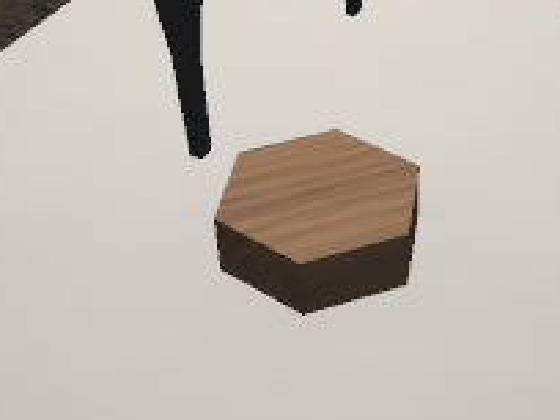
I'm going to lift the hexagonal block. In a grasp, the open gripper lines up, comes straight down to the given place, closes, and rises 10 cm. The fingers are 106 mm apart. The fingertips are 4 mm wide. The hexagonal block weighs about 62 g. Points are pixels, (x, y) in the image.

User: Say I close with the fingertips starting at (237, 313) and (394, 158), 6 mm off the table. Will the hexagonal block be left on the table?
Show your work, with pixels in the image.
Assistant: Way in: clear.
The fingers overlap it by 18 mm from their tips.
Width at the pads: 70 mm
Once gripped, the pads press on it about 5° from head-on.
Weight: about 62 g
Center of mass: (320, 217), 1 mm horizontally from the middle of where it's gripped
The pads can hold that.
Answer: No.
